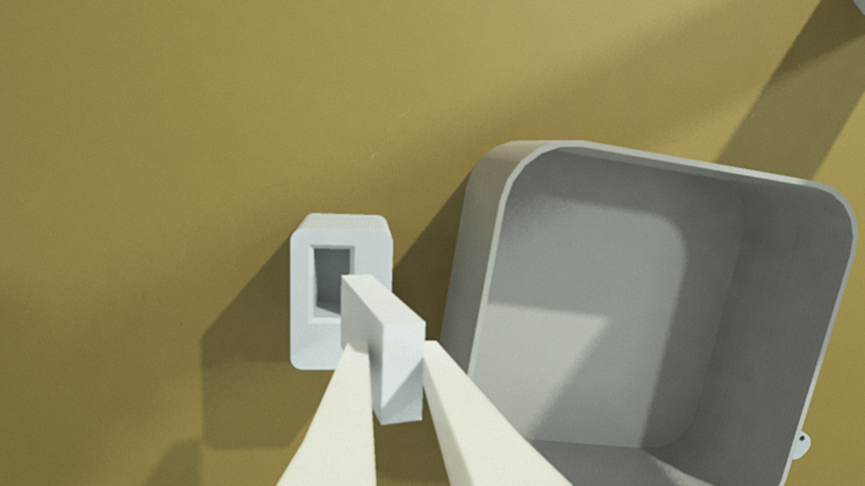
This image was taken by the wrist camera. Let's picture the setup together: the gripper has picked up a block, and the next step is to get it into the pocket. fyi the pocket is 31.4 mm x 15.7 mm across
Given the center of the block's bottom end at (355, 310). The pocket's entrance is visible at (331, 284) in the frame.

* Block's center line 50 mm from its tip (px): (389, 355)
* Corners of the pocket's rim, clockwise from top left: (313, 249), (350, 249), (348, 319), (312, 319)
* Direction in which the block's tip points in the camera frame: [-0.32, -0.14, 0.94]
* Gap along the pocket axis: 34 mm
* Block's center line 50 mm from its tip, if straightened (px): (354, 365)
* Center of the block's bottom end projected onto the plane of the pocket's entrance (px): (356, 285)

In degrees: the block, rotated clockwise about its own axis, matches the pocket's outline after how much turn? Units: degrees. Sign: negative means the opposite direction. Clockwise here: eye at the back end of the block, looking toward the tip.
0

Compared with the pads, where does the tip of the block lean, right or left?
Left

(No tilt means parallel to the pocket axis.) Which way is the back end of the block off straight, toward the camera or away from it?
Toward the camera, by 4°.

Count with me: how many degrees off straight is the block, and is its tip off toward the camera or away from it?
4 degrees, away from the camera.

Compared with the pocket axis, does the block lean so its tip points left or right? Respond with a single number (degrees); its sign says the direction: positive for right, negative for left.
-11

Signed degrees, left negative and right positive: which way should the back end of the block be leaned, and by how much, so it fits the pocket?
-11°
